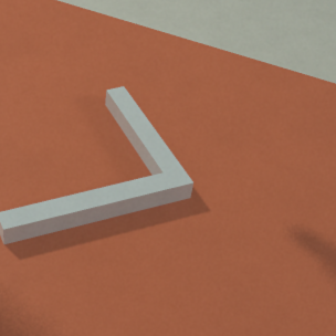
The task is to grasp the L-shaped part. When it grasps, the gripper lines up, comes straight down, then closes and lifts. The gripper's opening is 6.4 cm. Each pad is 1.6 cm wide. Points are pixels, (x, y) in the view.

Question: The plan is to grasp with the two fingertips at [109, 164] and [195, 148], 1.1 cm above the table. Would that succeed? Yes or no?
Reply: Yes
